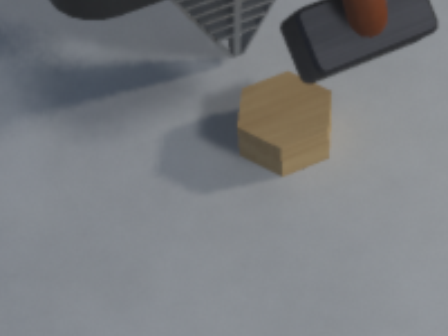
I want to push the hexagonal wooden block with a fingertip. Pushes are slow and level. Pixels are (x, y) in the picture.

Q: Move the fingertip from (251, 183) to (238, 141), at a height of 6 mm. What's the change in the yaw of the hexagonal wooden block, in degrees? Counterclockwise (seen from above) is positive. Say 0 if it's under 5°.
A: -28

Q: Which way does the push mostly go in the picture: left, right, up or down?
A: up
